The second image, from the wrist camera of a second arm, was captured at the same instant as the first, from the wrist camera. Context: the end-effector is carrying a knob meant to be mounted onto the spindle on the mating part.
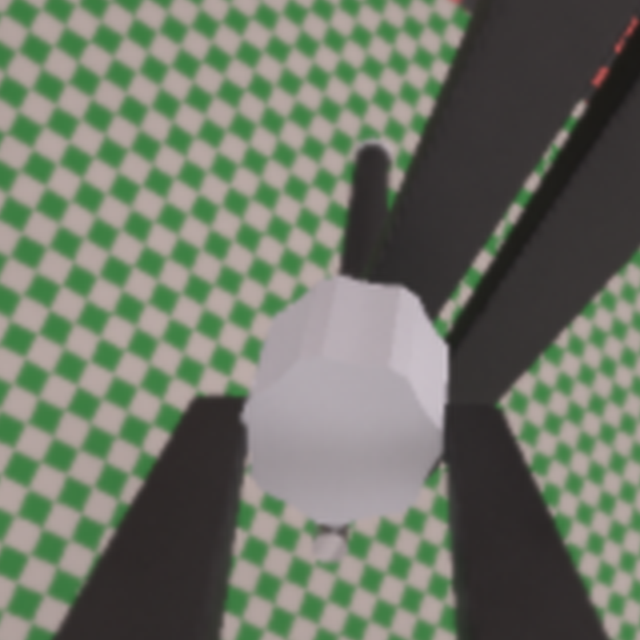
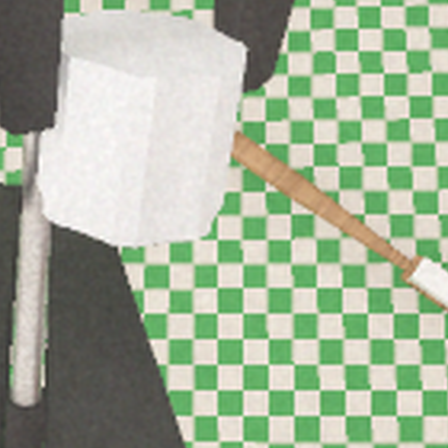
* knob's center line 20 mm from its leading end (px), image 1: (342, 435)
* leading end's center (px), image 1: (356, 356)
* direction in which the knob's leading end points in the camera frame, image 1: [-0.02, -0.48, 0.88]
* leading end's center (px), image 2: (129, 201)
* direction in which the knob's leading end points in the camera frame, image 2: [-0.13, 0.91, 0.39]
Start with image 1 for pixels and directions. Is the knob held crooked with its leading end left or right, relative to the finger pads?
right
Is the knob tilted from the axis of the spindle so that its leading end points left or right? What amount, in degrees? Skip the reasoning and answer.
right, 2 degrees
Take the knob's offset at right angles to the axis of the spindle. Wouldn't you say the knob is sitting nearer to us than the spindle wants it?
Yes
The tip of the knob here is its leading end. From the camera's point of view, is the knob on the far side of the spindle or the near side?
The near side
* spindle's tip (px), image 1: (329, 548)
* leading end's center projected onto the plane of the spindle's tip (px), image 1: (357, 351)
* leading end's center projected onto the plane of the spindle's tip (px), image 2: (128, 210)
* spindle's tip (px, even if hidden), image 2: (41, 107)
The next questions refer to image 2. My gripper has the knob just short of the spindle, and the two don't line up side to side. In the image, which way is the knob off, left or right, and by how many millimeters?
Right, 13.1 mm
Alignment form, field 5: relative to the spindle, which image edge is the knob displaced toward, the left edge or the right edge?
Right edge
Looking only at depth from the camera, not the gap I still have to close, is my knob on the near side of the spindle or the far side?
It's on the near side.
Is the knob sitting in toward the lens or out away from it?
in
